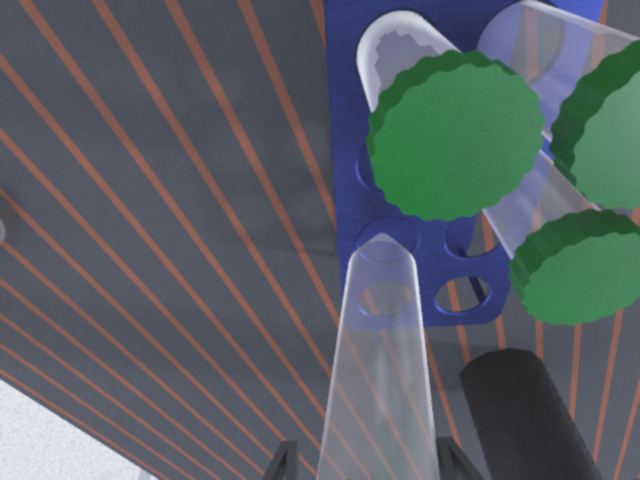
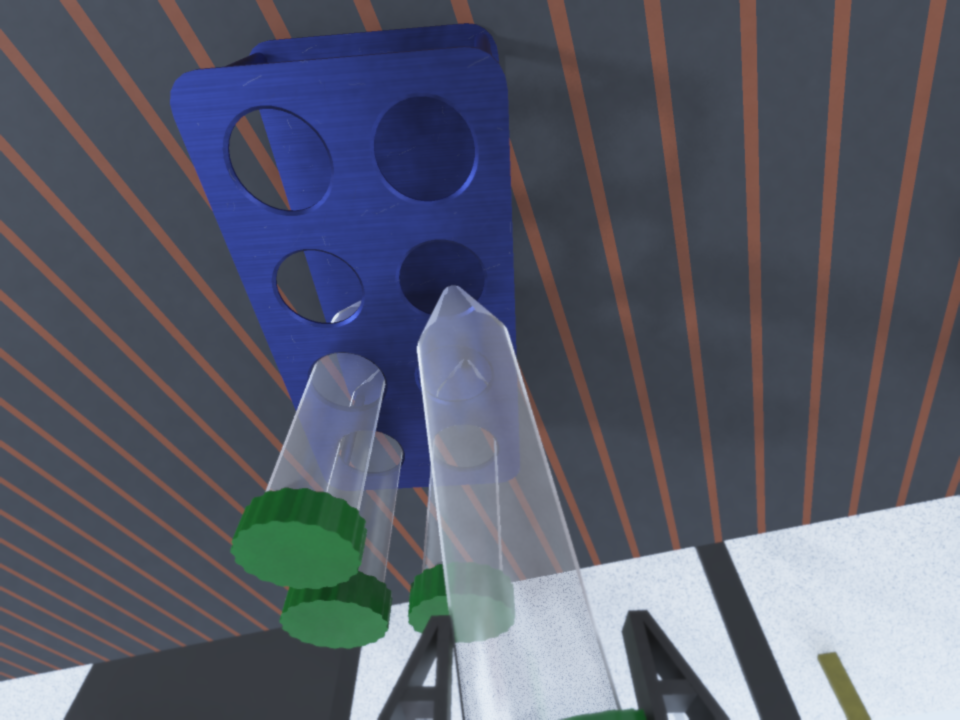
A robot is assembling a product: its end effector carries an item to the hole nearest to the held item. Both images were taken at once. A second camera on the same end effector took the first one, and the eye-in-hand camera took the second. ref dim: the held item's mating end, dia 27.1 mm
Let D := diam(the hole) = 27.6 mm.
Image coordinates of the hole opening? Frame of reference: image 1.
[388, 242]
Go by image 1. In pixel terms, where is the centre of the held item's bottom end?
[382, 239]
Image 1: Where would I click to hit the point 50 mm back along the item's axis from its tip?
[380, 311]
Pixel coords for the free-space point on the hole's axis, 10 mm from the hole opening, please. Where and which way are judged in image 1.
[391, 256]
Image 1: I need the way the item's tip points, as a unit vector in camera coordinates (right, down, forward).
[0.14, -0.50, 0.85]
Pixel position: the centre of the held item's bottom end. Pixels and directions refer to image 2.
[452, 293]
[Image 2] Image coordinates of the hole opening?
[441, 282]
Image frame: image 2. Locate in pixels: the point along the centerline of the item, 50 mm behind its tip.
[478, 417]
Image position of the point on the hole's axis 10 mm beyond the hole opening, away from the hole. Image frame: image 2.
[440, 298]
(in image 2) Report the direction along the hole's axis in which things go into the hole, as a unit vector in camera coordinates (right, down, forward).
[-0.01, -0.62, 0.78]
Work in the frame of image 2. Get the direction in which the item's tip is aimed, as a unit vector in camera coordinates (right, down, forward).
[-0.17, -0.72, 0.67]
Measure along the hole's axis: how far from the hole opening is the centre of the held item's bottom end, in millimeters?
2.0 mm
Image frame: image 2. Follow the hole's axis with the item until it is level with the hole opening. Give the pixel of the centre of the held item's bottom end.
[453, 290]
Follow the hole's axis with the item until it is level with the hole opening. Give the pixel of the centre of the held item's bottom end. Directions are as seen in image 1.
[381, 236]
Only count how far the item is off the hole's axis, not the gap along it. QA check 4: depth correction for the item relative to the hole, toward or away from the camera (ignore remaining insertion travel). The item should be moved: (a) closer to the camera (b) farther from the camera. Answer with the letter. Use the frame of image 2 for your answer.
a
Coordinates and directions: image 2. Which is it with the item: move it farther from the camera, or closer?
Move it closer to the camera, 2.8 mm.
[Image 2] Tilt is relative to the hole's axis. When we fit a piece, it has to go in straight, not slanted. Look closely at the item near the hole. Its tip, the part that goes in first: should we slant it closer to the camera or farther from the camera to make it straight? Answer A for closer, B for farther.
B
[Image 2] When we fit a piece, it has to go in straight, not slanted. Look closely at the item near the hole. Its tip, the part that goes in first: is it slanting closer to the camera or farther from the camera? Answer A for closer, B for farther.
A
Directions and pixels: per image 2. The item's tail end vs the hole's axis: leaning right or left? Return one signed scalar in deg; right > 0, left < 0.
10
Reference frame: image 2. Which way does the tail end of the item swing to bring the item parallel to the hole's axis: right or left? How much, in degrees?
left, 10 degrees
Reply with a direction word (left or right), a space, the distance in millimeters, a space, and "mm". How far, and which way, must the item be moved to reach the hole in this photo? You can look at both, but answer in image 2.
left 3.8 mm
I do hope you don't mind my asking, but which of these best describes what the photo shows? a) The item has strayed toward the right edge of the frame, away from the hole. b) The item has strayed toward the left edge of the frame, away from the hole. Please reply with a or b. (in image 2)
a
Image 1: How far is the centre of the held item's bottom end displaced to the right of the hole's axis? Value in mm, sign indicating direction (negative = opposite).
-2.5
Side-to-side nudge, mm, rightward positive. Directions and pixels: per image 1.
2.5 mm
